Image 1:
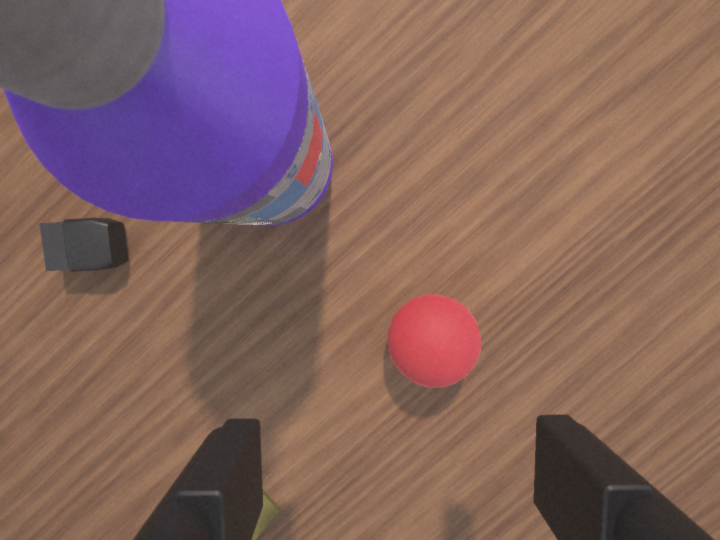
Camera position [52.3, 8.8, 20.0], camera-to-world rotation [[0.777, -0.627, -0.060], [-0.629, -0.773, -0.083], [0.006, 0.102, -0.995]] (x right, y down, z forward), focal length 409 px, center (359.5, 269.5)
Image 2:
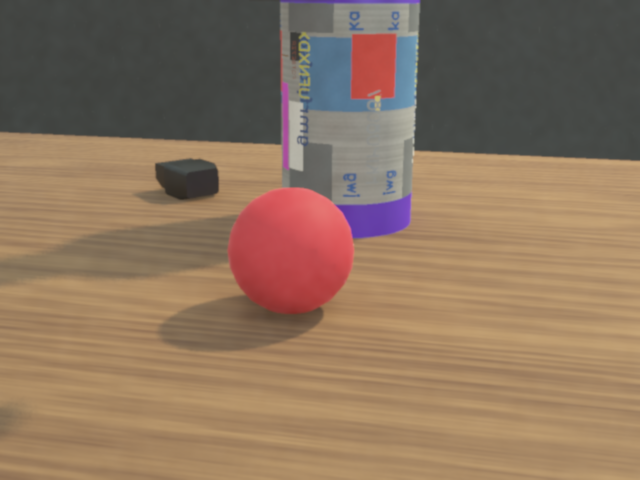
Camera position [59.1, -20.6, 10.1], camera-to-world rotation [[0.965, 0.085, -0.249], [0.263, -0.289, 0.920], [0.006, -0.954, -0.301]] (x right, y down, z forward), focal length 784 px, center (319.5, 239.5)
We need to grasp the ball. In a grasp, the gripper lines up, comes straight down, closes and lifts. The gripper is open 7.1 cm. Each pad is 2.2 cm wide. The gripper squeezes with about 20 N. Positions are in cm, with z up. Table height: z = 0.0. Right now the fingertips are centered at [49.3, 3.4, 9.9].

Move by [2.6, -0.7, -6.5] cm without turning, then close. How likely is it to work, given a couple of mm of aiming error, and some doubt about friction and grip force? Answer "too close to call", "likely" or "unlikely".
unlikely

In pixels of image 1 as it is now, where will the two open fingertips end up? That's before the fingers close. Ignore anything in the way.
[357, 348] and [527, 346]

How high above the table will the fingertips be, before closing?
3.5 cm

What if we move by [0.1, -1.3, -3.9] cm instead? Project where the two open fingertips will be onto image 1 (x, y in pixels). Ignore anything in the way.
[313, 426] and [512, 424]

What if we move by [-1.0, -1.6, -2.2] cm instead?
[286, 477] and [508, 474]

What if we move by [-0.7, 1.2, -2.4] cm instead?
[236, 405] and [460, 402]
